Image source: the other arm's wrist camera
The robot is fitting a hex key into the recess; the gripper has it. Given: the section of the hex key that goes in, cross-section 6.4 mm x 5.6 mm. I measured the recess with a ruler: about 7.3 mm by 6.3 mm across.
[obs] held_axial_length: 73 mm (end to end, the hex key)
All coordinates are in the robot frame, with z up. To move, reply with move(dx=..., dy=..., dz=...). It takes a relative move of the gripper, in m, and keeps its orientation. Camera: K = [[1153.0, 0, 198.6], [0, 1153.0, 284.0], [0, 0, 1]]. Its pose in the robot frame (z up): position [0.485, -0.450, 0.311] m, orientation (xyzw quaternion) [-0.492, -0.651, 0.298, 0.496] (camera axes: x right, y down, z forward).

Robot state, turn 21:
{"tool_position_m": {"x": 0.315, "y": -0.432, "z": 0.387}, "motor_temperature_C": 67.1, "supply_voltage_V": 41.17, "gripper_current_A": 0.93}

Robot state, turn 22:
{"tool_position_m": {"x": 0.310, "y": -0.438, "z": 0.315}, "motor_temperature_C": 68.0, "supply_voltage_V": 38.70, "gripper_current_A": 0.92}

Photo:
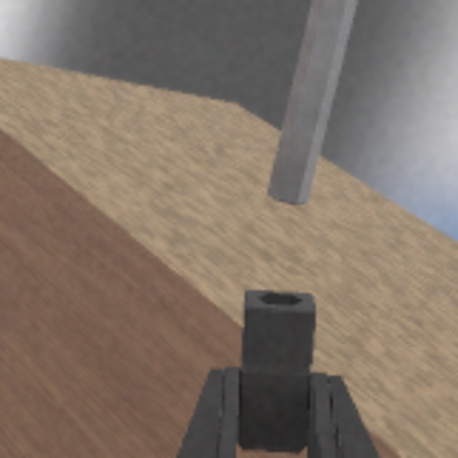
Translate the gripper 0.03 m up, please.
move(dx=0.000, dy=0.000, dz=0.030)

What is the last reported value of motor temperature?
68.0 C

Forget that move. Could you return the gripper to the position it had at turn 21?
move(dx=0.005, dy=0.006, dz=0.072)
